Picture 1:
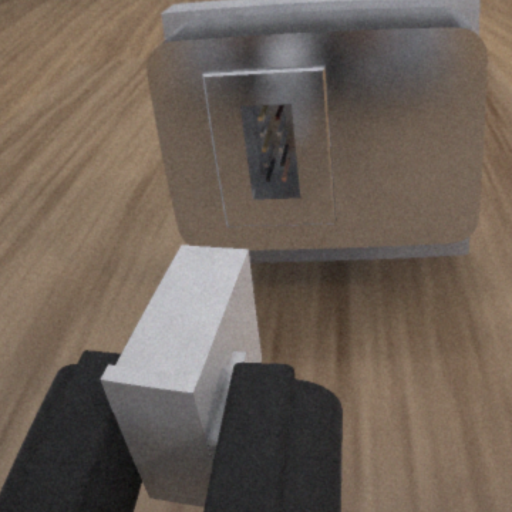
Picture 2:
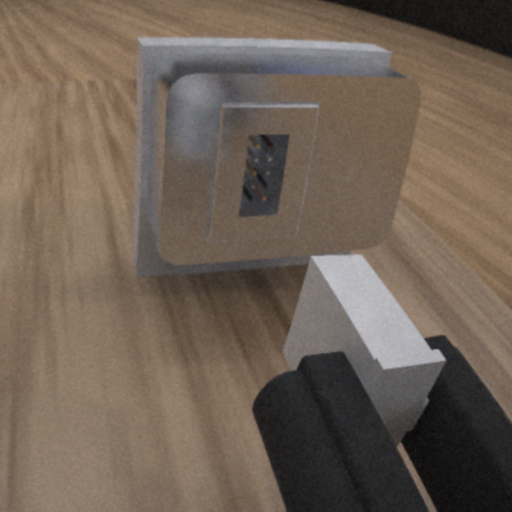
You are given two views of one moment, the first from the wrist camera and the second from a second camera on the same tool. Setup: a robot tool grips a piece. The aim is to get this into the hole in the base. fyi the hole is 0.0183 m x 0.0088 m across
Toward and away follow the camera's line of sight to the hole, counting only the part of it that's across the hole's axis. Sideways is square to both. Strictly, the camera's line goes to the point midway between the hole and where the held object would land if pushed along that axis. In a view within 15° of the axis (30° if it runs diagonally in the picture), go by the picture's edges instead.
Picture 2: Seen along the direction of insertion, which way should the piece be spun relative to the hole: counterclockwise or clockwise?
It should be spun counterclockwise.
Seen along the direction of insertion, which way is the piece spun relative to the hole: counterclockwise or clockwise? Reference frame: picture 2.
It's spun clockwise.
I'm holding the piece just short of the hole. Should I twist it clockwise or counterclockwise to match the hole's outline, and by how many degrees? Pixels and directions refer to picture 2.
Counterclockwise, 3 degrees.
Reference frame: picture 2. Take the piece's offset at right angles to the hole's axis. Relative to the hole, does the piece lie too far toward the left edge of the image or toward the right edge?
It lies too far toward the left edge.
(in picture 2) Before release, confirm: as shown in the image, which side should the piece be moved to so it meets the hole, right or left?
Right
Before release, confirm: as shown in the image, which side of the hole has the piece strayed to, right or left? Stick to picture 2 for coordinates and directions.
Left
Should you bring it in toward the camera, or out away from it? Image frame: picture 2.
In toward the camera
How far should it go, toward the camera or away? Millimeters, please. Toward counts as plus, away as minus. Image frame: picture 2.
+1.9 mm
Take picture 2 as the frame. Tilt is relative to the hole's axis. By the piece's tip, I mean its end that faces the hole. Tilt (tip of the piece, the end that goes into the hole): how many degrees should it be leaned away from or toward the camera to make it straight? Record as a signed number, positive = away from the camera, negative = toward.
-4°
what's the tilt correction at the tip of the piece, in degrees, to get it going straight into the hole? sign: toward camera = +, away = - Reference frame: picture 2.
+4°
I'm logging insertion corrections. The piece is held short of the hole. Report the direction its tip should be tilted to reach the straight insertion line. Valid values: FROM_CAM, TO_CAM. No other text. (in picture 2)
TO_CAM
